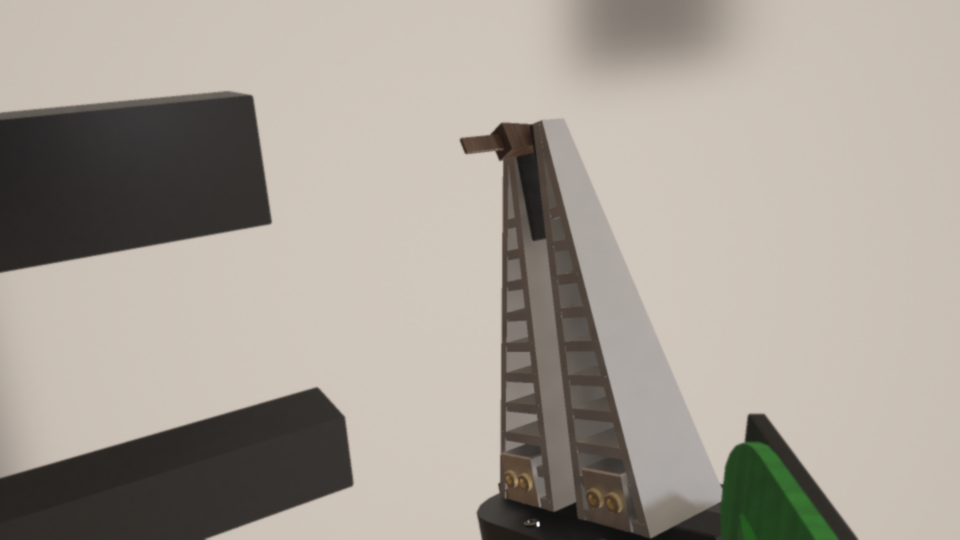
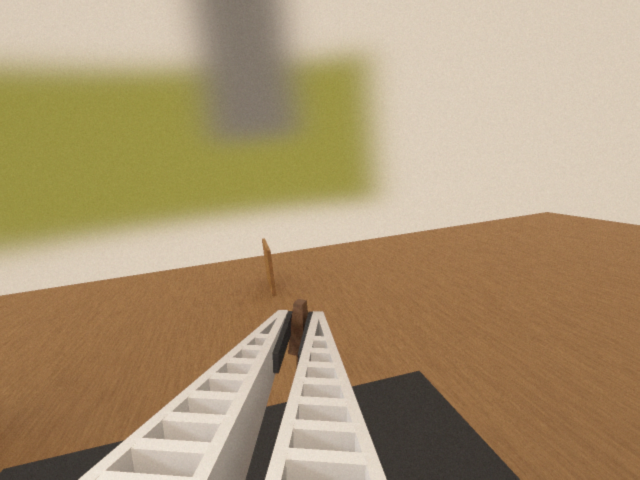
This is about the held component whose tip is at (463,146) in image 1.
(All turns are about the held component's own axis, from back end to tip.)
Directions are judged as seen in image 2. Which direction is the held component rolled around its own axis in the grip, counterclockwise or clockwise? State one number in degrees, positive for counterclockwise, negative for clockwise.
-16.6

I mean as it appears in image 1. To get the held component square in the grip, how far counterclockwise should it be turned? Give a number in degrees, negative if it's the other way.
-16.6
